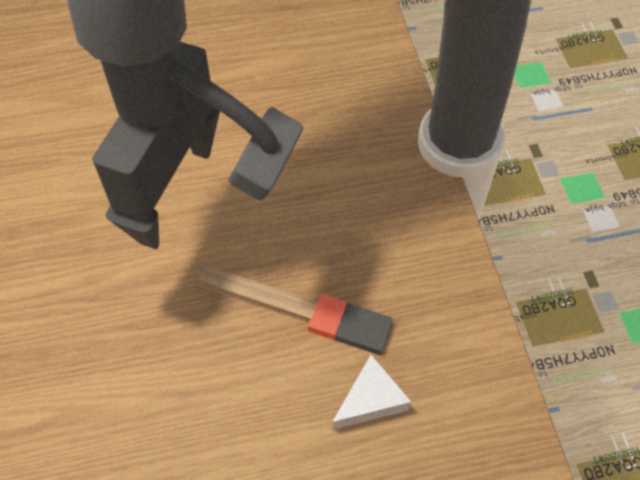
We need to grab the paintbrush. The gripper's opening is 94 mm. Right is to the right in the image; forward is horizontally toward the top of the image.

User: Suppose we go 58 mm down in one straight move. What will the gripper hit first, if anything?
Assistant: Nothing
